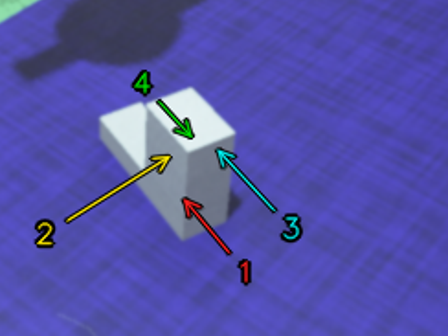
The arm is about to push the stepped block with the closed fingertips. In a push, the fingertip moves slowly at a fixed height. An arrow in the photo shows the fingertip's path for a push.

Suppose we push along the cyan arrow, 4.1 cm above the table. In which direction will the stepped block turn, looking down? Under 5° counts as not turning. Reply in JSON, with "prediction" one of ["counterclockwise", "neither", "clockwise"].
{"prediction": "counterclockwise"}
